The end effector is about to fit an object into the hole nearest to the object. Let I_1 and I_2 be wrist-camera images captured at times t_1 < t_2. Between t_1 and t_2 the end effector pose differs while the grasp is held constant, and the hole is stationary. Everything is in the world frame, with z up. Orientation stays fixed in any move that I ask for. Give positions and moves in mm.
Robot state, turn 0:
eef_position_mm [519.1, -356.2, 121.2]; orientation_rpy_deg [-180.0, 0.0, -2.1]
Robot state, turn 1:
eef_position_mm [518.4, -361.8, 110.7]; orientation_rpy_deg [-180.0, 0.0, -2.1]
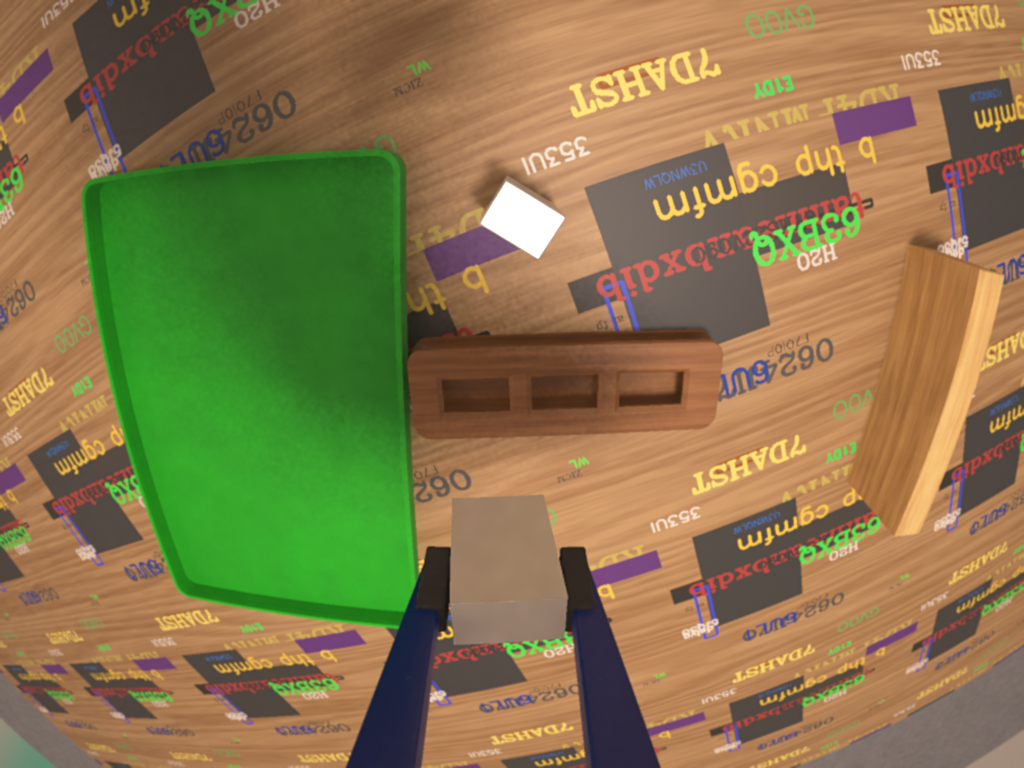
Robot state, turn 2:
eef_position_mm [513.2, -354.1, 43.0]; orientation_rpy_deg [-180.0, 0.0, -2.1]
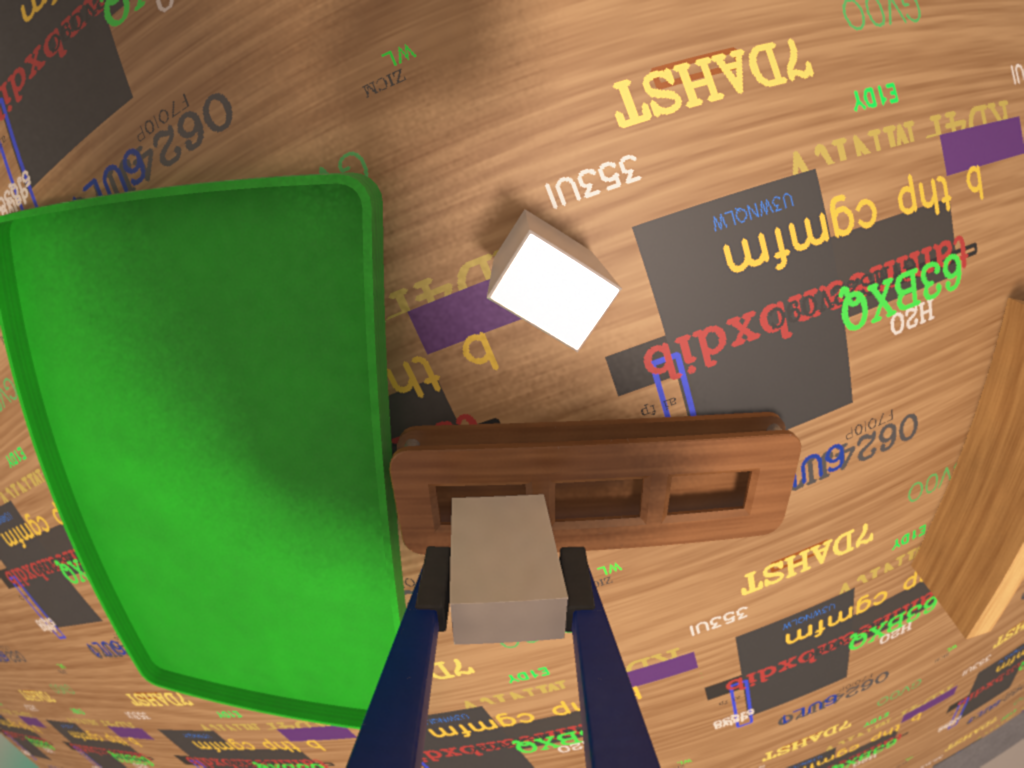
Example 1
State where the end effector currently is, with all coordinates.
[513.2, -354.1, 43.0]
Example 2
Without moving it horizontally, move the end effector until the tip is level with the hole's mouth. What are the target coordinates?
[513.2, -354.1, 37.8]
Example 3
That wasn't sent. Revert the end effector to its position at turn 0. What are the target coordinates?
[519.1, -356.2, 121.2]
